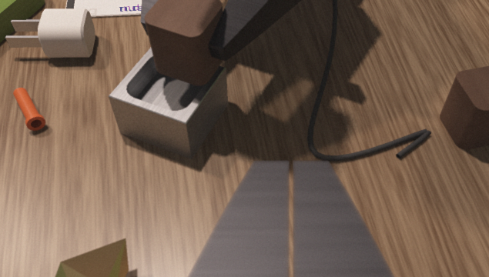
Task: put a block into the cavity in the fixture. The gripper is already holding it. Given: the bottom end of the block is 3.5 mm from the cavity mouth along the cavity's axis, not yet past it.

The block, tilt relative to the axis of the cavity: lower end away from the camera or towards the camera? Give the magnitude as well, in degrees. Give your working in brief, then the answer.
Lower end at x=191, y=60
20 mm back along its center line: x=186, y=25
If it were straight, that would be at x=186, y=24
The difference has a component of 0.9 px towards the camera
At about 1.51 px/mm, that's 0.9 / 1.51 = 0.6 mm
Its upper end leans asin(0.6 / 20) = 2° that way, so its lower end points away from the camera
Answer: 2° away

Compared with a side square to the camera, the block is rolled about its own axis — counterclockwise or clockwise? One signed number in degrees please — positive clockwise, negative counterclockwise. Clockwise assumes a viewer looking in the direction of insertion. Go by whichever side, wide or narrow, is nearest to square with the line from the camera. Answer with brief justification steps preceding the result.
Across its lower end, its midline runs from x=166, y=52 to x=217, y=69
Square to the camera, that would run from x=162, y=64 to x=219, y=57
So it's rolled about 34° clockwise
Answer: 34

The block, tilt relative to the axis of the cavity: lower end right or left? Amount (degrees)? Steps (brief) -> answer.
Lower end at x=191, y=60
20 mm back along its center line: x=186, y=25
If it were straight, that would be at x=186, y=24
The difference has a component of 0.9 px left
At about 2.37 px/mm, that's 0.9 / 2.37 = 0.4 mm
Its upper end leans asin(0.4 / 20) = 1° that way, so its lower end points right
Answer: 1° right

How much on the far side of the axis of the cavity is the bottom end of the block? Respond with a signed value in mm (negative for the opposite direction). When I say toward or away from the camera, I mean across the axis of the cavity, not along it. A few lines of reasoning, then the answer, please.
Lower end at x=191, y=60, cavity at x=168, y=81
Gap along the axis ≈ 3.5 mm
Pushed straight in, it lands at x=192, y=66
Its miss has a component of 11.7 px away from the camera
Scale that way ≈ 1.52 px/mm
Offset = 11.7 / 1.52 = 7.7 mm
Answer: 7.7
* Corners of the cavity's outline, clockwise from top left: x=156, y=50, x=215, y=69, x=182, y=114, x=119, y=92
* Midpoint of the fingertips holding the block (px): x=182, y=43
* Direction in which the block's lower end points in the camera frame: [-0.04, 0.55, 0.83]
